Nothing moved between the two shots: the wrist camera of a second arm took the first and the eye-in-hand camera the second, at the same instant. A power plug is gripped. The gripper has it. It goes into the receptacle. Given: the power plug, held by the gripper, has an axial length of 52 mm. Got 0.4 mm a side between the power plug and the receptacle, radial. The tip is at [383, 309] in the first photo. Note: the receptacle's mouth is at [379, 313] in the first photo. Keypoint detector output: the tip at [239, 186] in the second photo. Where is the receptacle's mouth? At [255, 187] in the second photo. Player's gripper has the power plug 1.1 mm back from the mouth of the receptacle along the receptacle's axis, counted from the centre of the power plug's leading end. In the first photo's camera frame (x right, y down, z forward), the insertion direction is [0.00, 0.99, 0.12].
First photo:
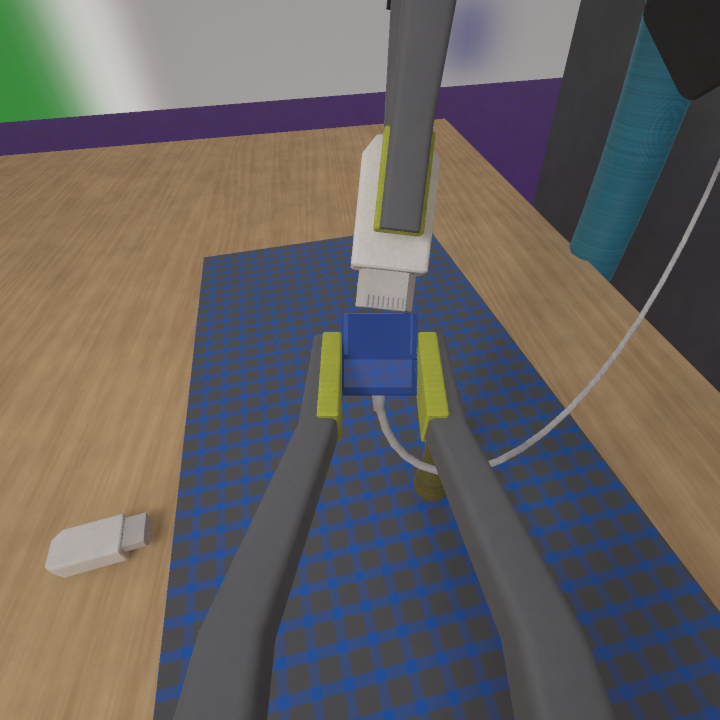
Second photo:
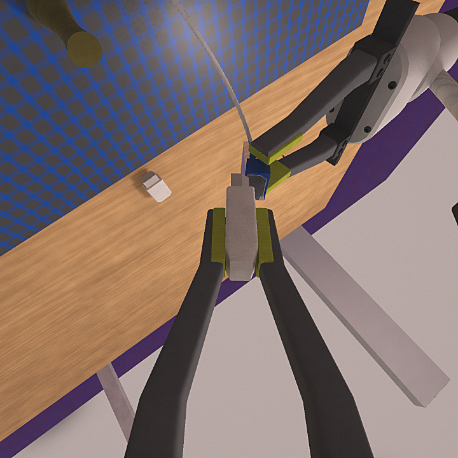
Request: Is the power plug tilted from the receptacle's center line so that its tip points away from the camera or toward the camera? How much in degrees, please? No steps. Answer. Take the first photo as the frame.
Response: toward, 1°
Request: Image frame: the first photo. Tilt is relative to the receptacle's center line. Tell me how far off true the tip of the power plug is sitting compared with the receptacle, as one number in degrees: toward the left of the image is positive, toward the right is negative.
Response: 6°
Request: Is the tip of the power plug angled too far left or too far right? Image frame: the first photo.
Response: Too far left
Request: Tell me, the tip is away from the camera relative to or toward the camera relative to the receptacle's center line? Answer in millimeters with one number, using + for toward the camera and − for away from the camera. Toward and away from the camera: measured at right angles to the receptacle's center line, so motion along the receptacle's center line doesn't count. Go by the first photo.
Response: -8.9
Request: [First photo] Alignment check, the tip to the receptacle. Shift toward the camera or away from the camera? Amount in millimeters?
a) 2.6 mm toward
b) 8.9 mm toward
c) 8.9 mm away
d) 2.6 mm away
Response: b
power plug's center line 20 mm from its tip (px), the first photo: [390, 246]
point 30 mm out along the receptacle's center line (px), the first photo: [379, 210]
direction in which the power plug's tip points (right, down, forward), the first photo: [-0.10, 0.99, 0.10]
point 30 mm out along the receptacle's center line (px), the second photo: [258, 234]
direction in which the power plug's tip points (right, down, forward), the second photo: [0.01, -0.78, 0.62]
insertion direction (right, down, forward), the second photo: [0.00, -0.84, 0.54]
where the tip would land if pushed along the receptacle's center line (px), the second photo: [239, 184]
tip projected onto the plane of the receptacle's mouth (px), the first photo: [383, 312]
